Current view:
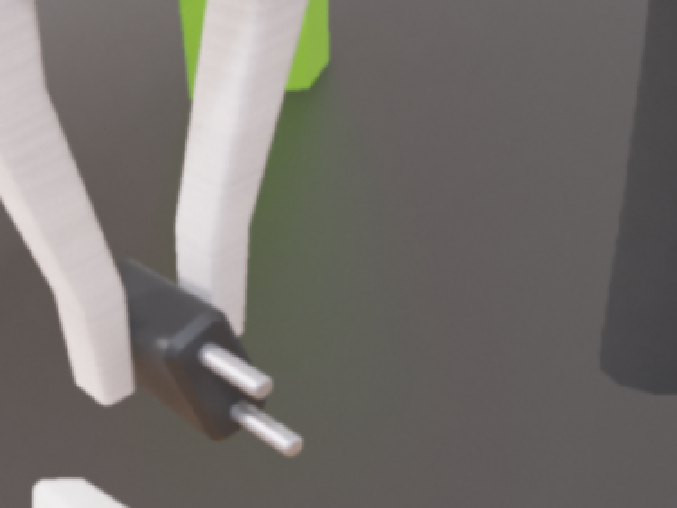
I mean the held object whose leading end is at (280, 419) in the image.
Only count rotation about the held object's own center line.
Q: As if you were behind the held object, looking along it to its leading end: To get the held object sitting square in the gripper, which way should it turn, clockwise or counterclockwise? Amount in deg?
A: counterclockwise, 18 deg

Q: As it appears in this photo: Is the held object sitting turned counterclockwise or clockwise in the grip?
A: counterclockwise

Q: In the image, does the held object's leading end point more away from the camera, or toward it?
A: toward

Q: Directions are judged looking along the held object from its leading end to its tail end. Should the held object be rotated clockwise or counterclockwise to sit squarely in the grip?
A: clockwise
